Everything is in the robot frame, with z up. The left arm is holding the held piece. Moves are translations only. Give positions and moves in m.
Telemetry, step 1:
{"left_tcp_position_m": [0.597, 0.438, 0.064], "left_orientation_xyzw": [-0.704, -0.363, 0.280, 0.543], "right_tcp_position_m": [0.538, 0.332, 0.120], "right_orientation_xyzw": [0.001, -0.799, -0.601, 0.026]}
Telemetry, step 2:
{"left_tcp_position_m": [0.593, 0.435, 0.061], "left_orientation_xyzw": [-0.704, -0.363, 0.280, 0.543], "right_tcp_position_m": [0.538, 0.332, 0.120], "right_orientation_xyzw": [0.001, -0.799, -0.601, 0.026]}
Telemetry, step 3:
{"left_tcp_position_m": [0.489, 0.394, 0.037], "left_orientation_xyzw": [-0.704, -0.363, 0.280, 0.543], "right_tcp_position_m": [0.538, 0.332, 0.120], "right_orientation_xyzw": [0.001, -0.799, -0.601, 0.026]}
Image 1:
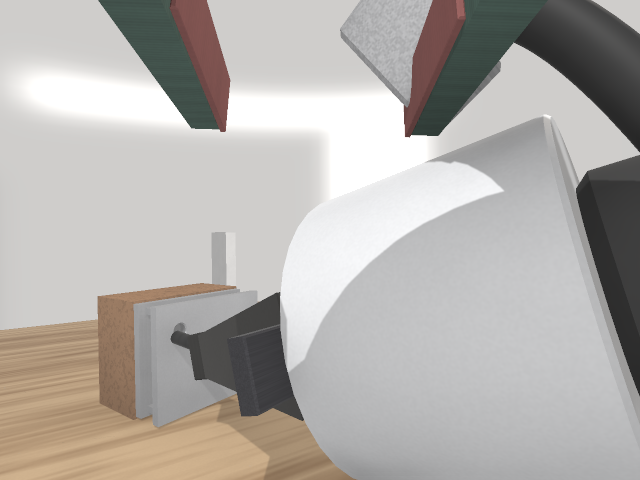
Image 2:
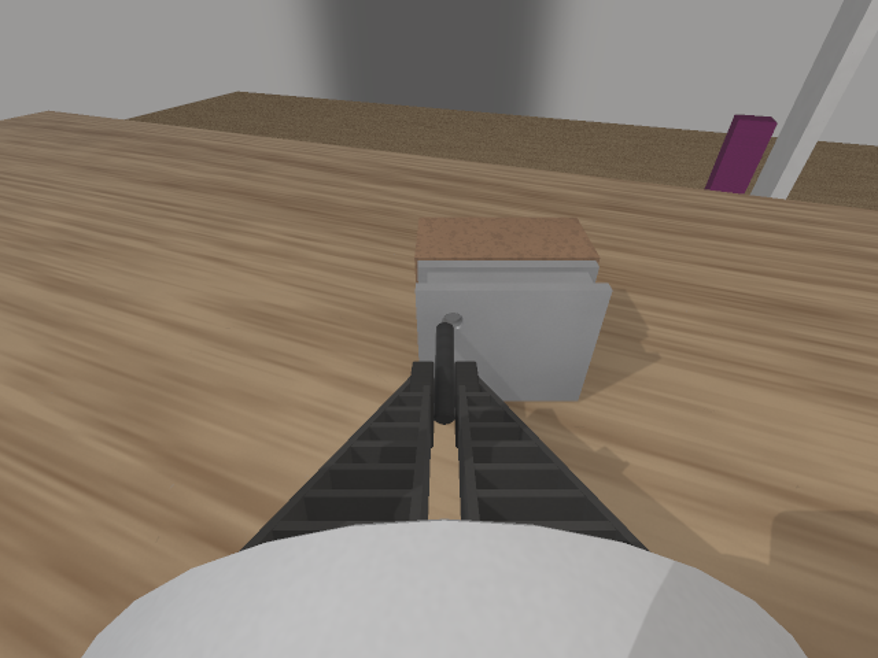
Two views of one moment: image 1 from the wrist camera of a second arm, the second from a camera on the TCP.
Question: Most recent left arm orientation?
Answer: [-0.704, -0.363, 0.280, 0.543]
